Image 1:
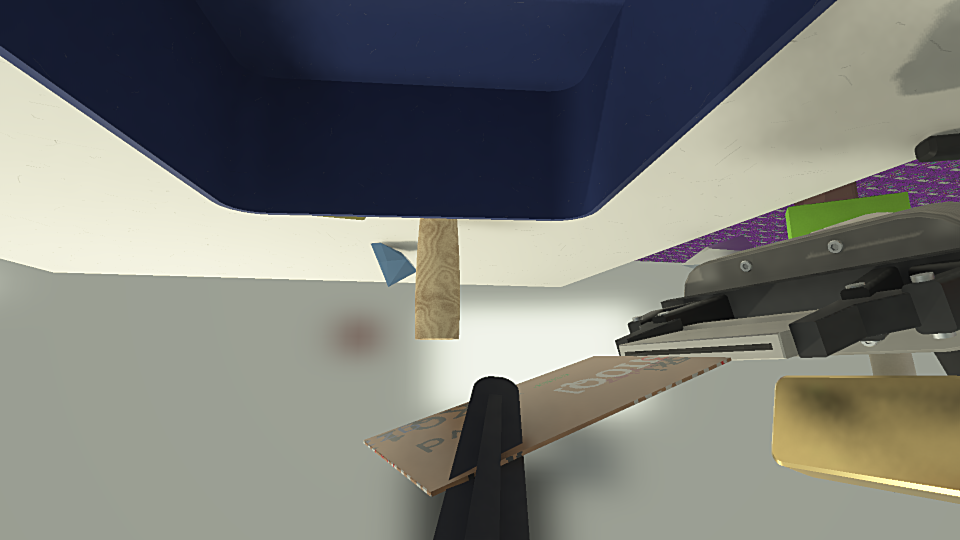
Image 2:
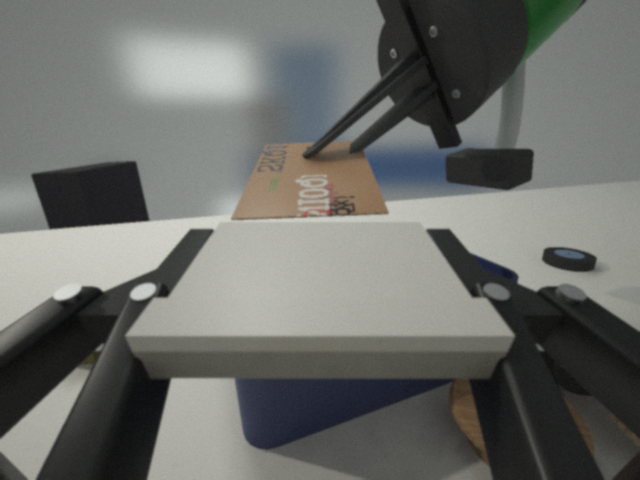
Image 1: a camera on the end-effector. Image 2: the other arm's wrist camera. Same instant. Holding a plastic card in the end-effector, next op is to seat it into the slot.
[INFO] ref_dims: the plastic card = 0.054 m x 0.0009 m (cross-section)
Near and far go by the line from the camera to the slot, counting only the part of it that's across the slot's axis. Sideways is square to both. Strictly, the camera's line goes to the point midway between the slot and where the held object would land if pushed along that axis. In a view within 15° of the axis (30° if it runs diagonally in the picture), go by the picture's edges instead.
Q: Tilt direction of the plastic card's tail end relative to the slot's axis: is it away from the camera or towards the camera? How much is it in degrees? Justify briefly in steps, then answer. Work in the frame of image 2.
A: Tip at (309, 216)
50 mm back along its center line: (311, 165)
If it were straight, that would be at (312, 174)
The difference has a component of 9.6 px towards the camera
At about 2.04 px/mm, that's 9.6 / 2.04 = 4.7 mm
Its tail end leans asin(4.7 / 50) = 5° that way, so its tip points away from the camera
Final answer: towards, 5°

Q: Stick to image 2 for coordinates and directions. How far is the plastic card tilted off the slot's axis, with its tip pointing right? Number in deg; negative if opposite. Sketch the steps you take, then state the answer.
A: Tip at (309, 216)
50 mm back along its center line: (311, 165)
If it were straight, that would be at (312, 174)
The difference has a component of 1.2 px left
At about 2.06 px/mm, that's 1.2 / 2.06 = 0.6 mm
Its tail end leans asin(0.6 / 50) = 1° that way, so its tip points right
Final answer: 1

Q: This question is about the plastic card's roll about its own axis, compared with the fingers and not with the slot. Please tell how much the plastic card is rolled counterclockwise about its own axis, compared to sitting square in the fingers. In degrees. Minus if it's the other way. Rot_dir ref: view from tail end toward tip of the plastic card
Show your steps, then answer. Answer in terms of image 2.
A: Across its tip, its midline runs from (234, 219) to (384, 213)
Square in the fingers, that would run from (251, 249) to (377, 178)
So it's rolled about 30° counterclockwise
Final answer: 30

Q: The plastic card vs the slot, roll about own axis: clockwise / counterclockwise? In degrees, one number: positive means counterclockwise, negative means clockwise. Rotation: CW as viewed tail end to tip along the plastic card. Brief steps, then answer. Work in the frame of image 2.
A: Across its tip, its midline runs from (234, 219) to (384, 213)
Matched to the slot, that would run from (234, 217) to (384, 216)
So it's rolled about 2° clockwise
Final answer: -2

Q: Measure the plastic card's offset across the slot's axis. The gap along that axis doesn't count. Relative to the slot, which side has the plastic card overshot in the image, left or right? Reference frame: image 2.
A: Left
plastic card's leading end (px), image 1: (652, 357)
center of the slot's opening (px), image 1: (686, 351)
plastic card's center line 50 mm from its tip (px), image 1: (520, 410)
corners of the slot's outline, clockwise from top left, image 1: (625, 351), (769, 343), (771, 349), (626, 356)
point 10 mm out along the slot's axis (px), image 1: (664, 356)
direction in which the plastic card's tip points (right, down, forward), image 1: [0.87, -0.19, 0.46]
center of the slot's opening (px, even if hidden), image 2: (319, 231)
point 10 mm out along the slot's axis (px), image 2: (319, 218)
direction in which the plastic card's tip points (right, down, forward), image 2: [0.01, 0.56, -0.83]
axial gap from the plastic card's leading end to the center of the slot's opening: 11.4 mm
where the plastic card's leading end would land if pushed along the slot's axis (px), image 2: (308, 232)
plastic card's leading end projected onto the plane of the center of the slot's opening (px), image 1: (677, 351)
